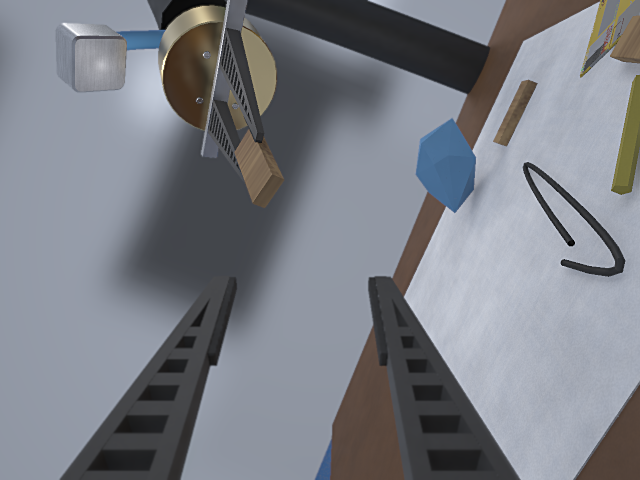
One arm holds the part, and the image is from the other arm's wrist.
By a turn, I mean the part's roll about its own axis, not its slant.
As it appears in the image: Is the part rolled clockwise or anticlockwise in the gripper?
Clockwise
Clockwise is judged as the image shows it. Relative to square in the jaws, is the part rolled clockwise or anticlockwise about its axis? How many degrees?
Clockwise, 19°
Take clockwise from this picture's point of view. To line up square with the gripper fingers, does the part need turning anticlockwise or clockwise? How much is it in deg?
Anticlockwise, 19°
